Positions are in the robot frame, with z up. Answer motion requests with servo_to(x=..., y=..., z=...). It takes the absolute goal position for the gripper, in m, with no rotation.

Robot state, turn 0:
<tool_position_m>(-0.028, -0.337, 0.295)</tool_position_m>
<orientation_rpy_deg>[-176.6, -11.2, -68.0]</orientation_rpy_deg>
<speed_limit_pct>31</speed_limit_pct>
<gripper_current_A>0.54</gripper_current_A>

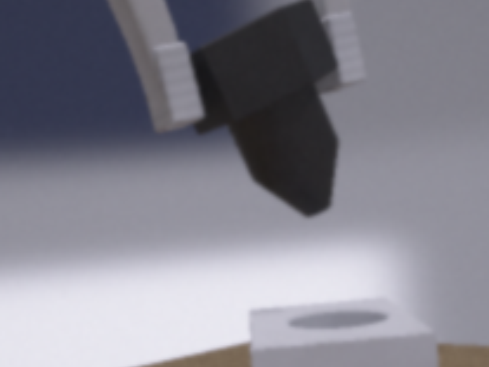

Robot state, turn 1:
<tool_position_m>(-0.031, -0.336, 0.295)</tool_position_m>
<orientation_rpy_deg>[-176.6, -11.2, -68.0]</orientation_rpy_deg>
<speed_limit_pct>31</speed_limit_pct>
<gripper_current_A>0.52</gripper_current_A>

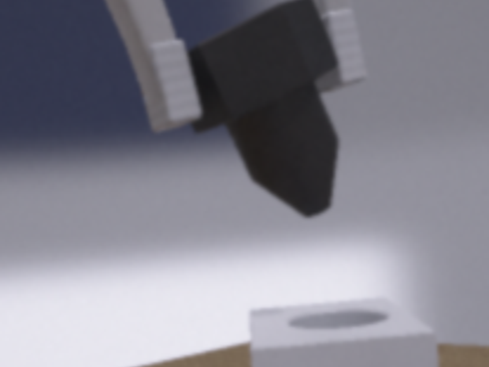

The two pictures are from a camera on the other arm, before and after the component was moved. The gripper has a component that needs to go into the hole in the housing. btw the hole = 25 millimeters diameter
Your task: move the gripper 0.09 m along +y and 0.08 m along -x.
servo_to(x=-0.111, y=-0.246, z=0.295)
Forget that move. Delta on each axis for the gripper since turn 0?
(-0.003, 0.001, 0.000)
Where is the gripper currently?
(-0.031, -0.336, 0.295)
